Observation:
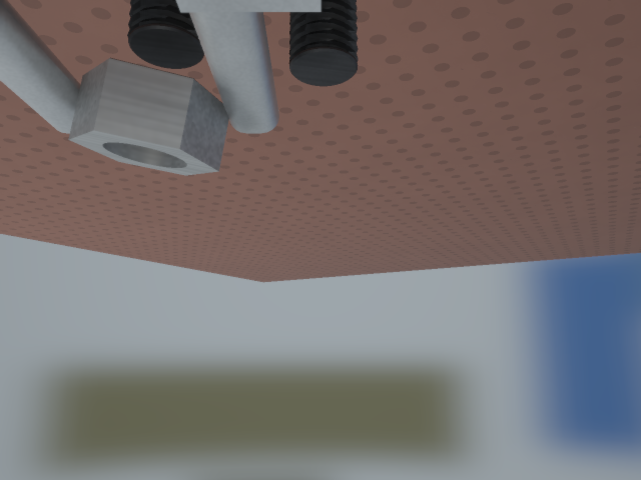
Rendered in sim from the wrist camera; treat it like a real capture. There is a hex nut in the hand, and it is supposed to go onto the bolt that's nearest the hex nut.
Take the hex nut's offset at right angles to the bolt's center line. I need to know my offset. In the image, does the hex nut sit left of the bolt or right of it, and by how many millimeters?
Left of it, 1.3 mm
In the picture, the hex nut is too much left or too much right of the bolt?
Too much left
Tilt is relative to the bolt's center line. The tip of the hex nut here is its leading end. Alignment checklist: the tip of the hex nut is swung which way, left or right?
right
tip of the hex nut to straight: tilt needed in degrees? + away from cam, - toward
+9.1°
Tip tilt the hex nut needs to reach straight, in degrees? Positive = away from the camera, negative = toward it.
+9.1°
